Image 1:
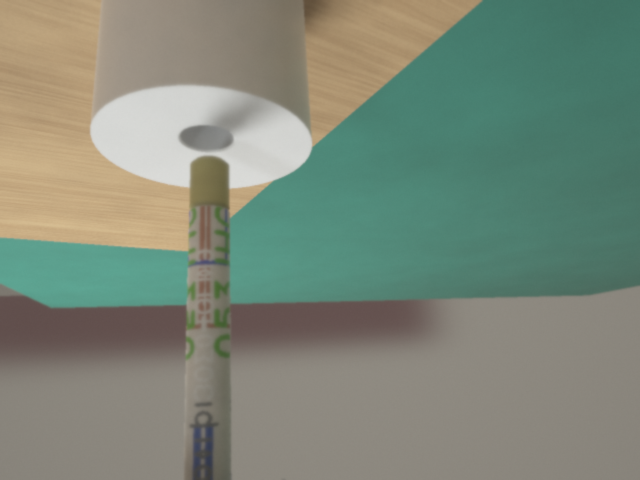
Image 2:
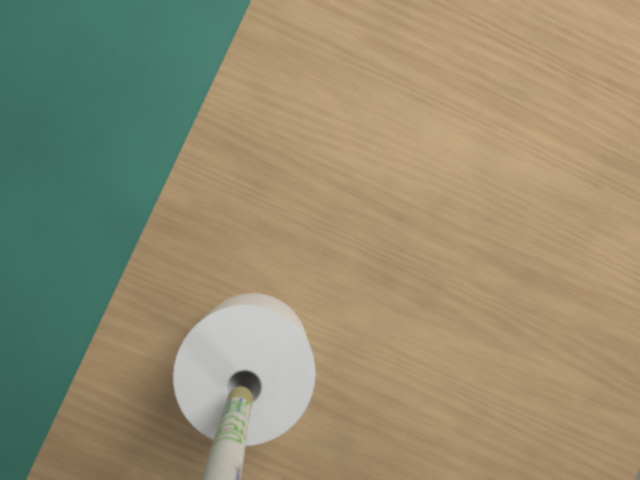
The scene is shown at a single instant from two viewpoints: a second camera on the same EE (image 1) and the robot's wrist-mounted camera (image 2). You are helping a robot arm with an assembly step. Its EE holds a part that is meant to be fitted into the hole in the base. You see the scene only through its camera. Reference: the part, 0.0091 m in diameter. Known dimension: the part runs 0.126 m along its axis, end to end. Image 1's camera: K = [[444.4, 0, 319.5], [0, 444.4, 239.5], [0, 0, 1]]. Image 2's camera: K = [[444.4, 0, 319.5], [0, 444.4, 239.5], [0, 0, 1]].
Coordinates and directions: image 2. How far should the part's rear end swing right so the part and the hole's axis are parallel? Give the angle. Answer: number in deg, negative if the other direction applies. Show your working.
Leading end at (240, 398)
50 mm back along its center line: (224, 464)
If it were straight, that would be at (224, 464)
The difference has a component of 0.3 px right
At about 3.97 px/mm, that's 0.3 / 3.97 = 0.1 mm
Its rear end leans asin(0.1 / 50) = 0° that way
Answer: 0

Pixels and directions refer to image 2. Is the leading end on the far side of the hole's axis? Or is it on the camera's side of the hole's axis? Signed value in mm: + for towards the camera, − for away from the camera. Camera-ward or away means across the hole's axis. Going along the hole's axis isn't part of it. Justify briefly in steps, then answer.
Image 2: leading end at (240, 398), hole at (243, 387)
Image 1: leading end at (210, 162), hole at (207, 139)
Let g be the gap along the axis, d the offset away from image 2's camera, and s the offset to the right in image 2
s ≈ -0.4 mm
In image 2 it looks 3.8 mm out along the axis: 0.3 g + 0.95 d = 3.8
In image 1 it looks 5.2 mm out along the axis: 0.88 g - 0.47 d - 0.05 s = 5.2
Solving: g = 6.9 mm, d = 1.8 mm
Answer: -1.8
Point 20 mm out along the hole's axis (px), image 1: (206, 216)
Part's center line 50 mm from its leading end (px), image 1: (208, 382)
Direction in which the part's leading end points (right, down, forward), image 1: [-0.06, -0.96, 0.27]
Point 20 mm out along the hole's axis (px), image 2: (239, 406)
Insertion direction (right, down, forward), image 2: [-0.10, 0.02, 1.00]
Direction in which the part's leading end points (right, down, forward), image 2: [-0.10, 0.02, 1.00]
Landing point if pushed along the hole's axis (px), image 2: (241, 392)
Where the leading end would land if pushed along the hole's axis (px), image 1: (210, 136)

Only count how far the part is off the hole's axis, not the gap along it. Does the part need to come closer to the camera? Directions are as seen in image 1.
No.

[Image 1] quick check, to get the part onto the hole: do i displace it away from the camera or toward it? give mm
away from the camera, 1.7 mm
